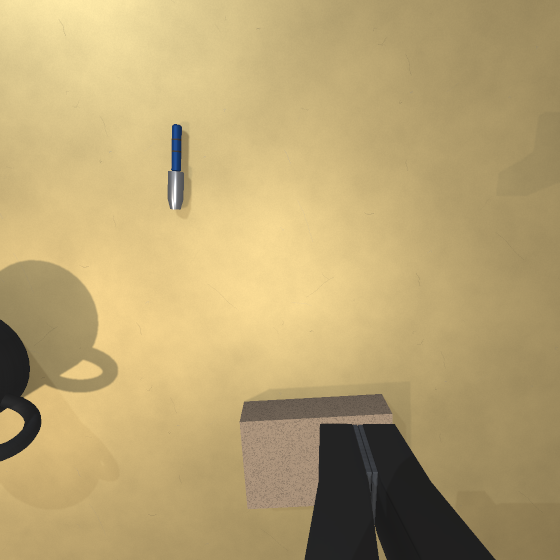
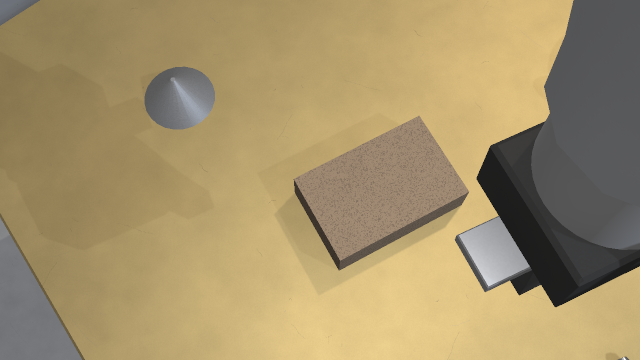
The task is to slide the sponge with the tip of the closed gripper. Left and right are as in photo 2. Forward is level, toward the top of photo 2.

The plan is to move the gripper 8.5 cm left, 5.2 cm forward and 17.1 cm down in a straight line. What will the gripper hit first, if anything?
The sponge
